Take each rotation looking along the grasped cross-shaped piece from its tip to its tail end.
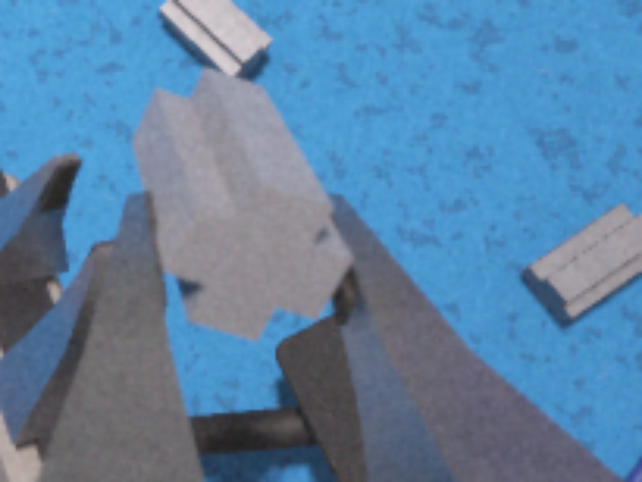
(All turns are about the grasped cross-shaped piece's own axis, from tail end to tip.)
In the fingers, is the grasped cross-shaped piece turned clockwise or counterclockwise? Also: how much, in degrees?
Counterclockwise, 19°
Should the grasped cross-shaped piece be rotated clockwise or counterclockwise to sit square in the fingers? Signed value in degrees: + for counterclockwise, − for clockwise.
-19
